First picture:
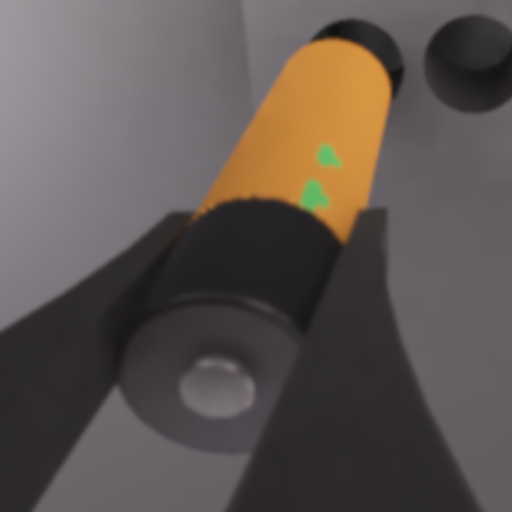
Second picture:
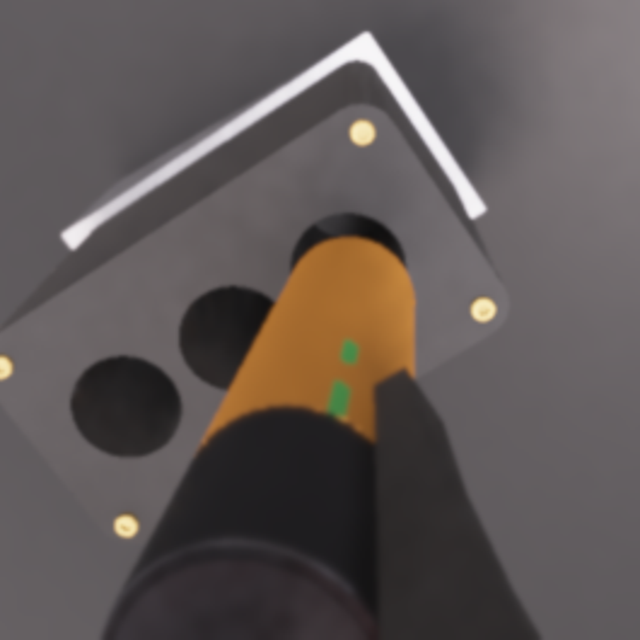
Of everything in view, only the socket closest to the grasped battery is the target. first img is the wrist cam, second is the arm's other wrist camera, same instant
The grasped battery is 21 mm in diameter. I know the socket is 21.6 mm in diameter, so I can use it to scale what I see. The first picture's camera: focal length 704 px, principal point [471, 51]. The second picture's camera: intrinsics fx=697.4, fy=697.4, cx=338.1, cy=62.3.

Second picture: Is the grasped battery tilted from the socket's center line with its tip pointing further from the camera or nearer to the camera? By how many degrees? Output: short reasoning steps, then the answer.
Tip at [350, 300]
50 mm back along its center line: [298, 499]
If it were straight, that would be at [352, 561]
The difference has a component of 55.7 px nearer to the camera
At about 9.49 px/mm, that's 55.7 / 9.49 = 5.9 mm
Its rear end leans asin(5.9 / 50) = 7° that way, so its tip points further from the camera
Final answer: 7 degrees further

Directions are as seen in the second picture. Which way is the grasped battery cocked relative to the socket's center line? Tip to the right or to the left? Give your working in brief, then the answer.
Tip at [350, 300]
50 mm back along its center line: [298, 499]
If it were straight, that would be at [352, 561]
The difference has a component of 53.7 px to the left
At about 10.7 px/mm, that's 53.7 / 10.7 = 5.0 mm
Its rear end leans asin(5.0 / 50) = 6° that way, so its tip points to the right
Final answer: right

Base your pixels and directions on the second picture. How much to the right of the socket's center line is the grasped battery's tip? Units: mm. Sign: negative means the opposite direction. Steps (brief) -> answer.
Tip at [350, 300], socket at [348, 268]
Gap along the axis ≈ 14.3 mm
Pushed straight in, it lands at [350, 262]
Its miss has a component of 2.3 px to the right
Scale that way ≈ 5.41 px/mm
Offset = 2.3 / 5.41 = 0.4 mm
Final answer: 0.4

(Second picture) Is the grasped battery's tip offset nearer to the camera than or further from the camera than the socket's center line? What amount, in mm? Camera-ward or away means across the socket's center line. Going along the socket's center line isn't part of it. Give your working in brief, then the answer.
The second picture: tip at [350, 300], socket at [348, 268]
The first picture: tip at [335, 90], socket at [353, 68]
Let g be the gap along the axis, d the offset away from the second picture's camera, and s the offset to the right in the second picture
s ≈ 0.4 mm
In the second picture it looks 5.0 mm out along the axis: 0.43 g + 0.91 d = 5.0
In the first picture it looks 5.4 mm out along the axis: 0.29 g - 0.95 d + 0.08 s = 5.4
Solving: g = 14.3 mm, d = -1.3 mm
Final answer: 1.3 mm nearer

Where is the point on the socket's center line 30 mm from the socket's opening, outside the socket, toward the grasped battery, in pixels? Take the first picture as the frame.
[322, 110]

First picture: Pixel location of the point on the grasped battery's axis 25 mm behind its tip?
[309, 155]

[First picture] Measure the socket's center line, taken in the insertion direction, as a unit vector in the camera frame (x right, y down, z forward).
[0.01, -0.21, 0.98]

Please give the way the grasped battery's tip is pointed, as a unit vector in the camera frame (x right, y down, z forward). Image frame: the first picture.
[-0.01, -0.36, 0.93]

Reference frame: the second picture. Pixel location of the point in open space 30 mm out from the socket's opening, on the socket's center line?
[348, 361]

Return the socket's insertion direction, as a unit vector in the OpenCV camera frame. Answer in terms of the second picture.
[0.01, -0.15, 0.99]

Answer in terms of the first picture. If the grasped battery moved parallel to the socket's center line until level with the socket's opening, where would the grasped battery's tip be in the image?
[348, 72]
